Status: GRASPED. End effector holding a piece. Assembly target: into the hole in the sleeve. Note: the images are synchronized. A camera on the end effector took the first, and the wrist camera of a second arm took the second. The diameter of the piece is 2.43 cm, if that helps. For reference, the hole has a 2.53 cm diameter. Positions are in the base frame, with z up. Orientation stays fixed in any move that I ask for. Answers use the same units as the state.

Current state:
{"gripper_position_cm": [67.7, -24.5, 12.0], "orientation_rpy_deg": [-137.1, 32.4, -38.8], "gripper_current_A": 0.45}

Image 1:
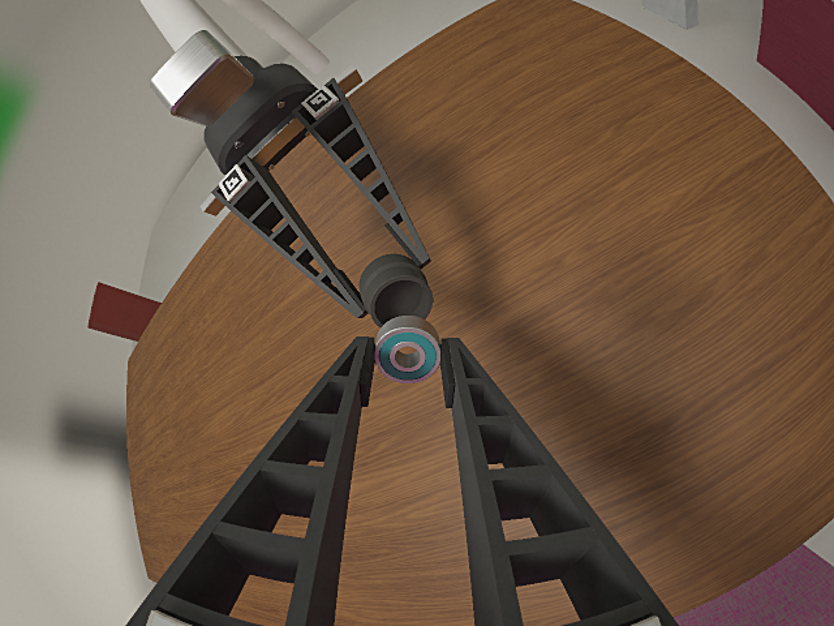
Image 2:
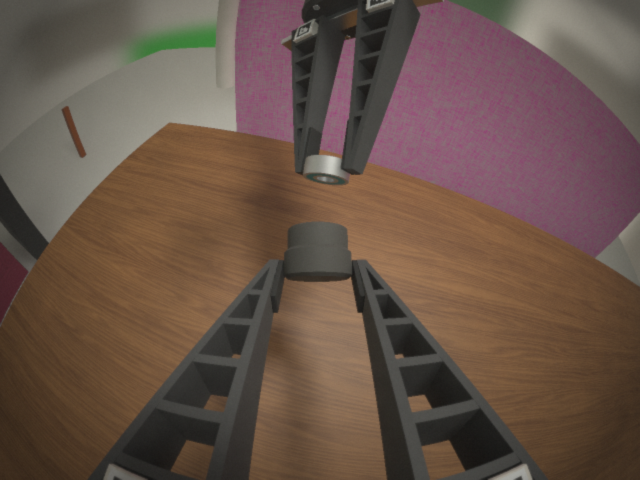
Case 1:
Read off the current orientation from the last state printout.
[-137.1, 32.4, -38.8]

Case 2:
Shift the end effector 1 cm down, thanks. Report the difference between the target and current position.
[0.0, 0.0, -1.0]
